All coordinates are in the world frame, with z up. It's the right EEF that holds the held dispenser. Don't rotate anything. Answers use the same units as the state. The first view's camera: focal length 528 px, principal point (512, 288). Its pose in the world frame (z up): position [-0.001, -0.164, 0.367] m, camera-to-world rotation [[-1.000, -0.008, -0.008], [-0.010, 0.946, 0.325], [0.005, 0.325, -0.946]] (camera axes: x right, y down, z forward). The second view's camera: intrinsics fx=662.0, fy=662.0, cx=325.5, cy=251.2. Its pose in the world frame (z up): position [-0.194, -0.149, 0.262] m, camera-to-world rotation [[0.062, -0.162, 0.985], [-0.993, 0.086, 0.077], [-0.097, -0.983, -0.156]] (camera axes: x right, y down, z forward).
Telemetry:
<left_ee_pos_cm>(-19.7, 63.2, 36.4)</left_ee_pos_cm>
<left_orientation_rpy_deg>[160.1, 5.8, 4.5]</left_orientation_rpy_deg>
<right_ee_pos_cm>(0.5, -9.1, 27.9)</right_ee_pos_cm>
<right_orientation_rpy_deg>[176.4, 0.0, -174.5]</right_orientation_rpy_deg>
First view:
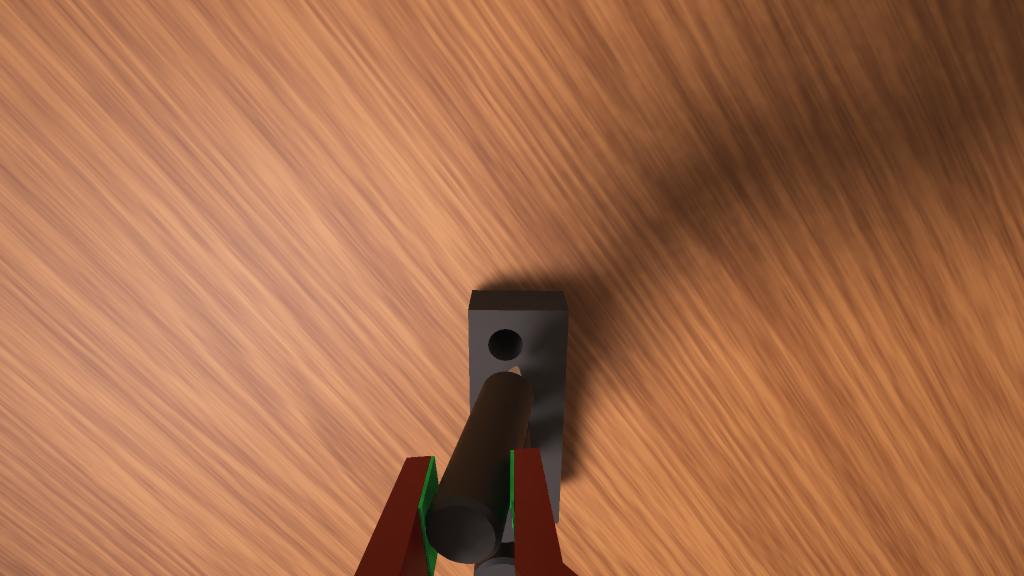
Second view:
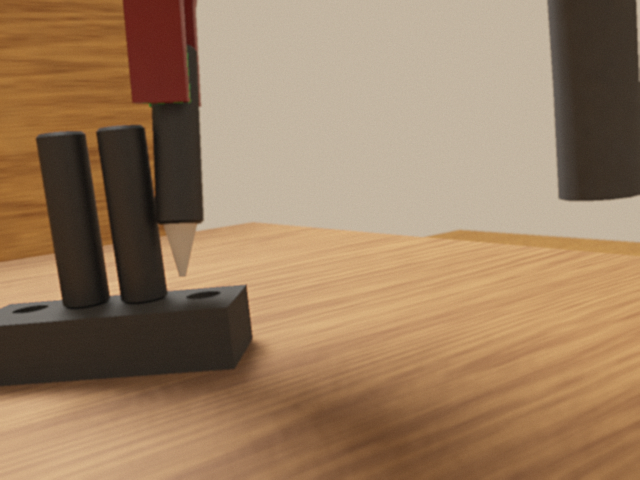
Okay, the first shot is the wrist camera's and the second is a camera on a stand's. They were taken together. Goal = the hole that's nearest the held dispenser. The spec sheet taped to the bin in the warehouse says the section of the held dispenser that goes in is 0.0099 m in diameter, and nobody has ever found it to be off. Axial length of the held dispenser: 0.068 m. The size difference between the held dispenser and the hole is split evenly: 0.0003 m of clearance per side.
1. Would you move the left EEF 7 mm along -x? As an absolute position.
(-20.4, 63.2, 36.4)
